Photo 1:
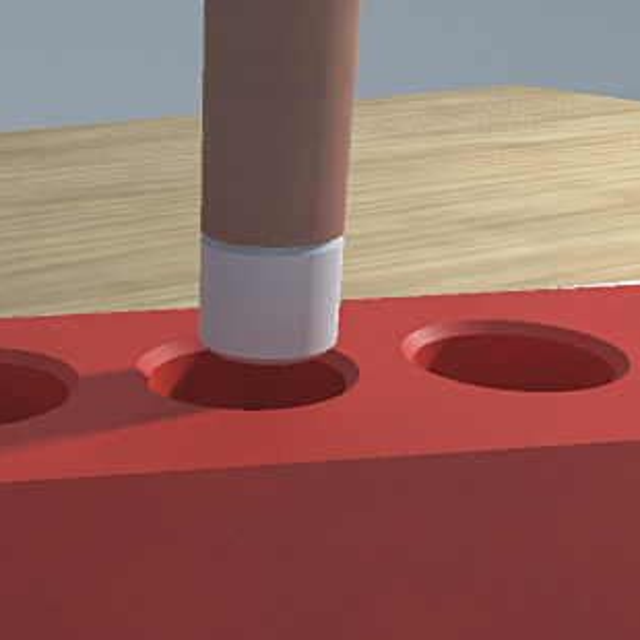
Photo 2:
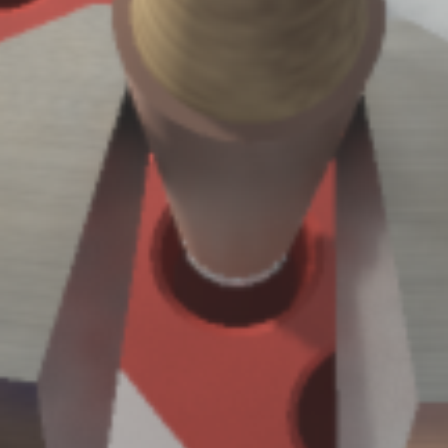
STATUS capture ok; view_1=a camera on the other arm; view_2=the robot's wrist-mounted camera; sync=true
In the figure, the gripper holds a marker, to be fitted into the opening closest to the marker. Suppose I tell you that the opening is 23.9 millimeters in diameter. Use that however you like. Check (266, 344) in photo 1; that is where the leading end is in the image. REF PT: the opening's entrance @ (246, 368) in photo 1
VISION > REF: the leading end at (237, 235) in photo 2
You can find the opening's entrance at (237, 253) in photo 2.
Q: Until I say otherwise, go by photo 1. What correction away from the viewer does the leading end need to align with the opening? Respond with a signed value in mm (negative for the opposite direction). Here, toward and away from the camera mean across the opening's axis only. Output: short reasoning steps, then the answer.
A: Leading end at (266, 344), opening at (246, 368)
Gap along the axis ≈ 3.4 mm
Pushed straight in, it lands at (265, 371)
Its miss has a component of 2.7 px toward the viewer
Scale that way ≈ 2.87 px/mm
Offset = 2.7 / 2.87 = 0.9 mm
Answer: +0.9
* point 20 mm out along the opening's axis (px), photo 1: (252, 201)
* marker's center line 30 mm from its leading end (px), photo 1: (278, 76)
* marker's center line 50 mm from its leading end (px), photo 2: (240, 176)
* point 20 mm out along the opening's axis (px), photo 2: (238, 237)
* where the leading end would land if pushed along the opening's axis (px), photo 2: (237, 237)
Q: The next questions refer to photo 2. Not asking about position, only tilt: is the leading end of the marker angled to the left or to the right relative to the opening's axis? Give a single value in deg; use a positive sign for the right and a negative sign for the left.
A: 0
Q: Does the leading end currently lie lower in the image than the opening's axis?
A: no
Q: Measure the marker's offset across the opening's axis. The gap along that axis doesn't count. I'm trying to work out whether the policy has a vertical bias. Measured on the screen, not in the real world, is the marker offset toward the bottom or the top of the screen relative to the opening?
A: Top
